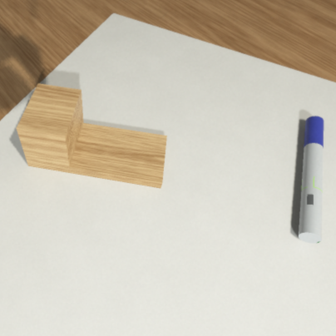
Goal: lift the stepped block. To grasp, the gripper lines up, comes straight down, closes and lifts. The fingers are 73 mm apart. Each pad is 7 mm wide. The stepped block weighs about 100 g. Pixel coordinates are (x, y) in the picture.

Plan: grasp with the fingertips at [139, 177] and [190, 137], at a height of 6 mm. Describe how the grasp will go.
A finger hits the stepped block on the way in.
